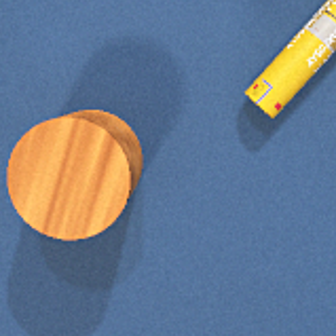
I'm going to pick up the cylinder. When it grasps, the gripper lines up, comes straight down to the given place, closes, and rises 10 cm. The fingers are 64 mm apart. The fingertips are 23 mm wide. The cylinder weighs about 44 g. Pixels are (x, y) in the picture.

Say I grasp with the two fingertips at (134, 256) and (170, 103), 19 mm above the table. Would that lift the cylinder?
No.
